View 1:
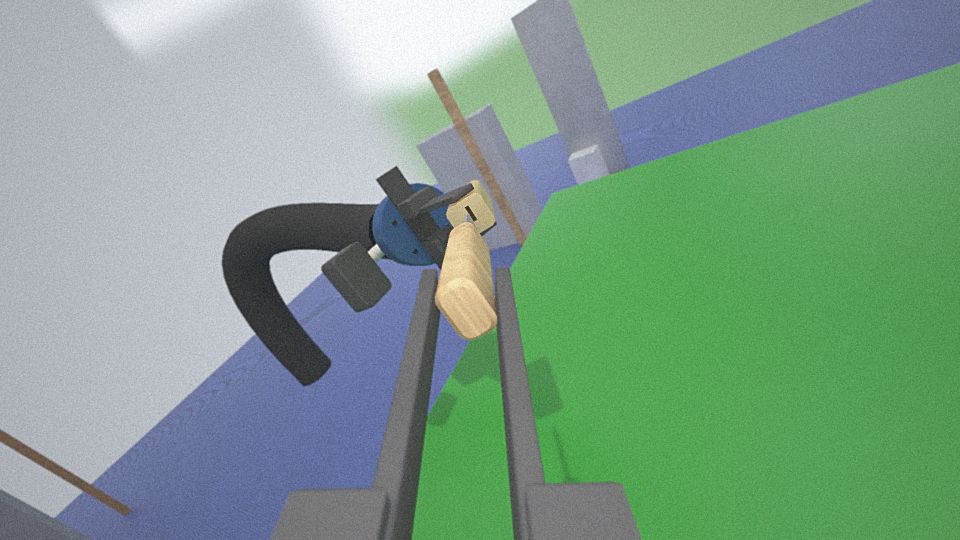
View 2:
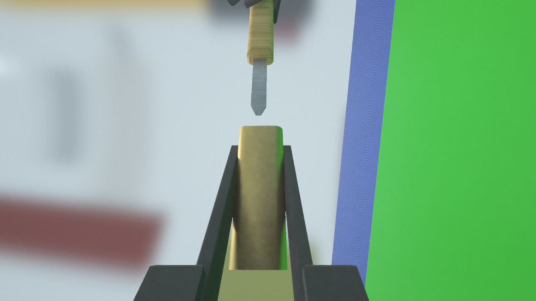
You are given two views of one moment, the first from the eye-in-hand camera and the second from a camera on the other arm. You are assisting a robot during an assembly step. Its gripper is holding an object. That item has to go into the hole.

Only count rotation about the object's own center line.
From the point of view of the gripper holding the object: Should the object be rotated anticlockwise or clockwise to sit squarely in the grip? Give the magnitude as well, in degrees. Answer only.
clockwise, 31 deg
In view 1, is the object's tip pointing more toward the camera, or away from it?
away
